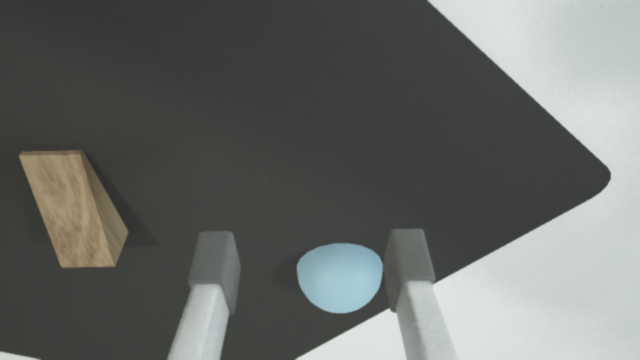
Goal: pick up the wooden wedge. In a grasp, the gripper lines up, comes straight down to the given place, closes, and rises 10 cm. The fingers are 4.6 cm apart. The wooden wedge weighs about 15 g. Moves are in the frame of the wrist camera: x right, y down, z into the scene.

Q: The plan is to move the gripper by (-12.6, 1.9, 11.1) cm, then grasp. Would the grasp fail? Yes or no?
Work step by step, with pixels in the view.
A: Open fingertips: (59, 249) and (139, 248)
Their height above the table: 0.9 cm
Way in: clear.
The fingers overlap it by 1.5 cm from their tips.
Width at the pads: 2.8 cm
Once gripped, the pads press on it head-on.
Weight: about 15 g
Center of mass: (81, 217), 2.3 cm horizontally from the middle of where it's gripped
The pads can hold that.
Answer: No
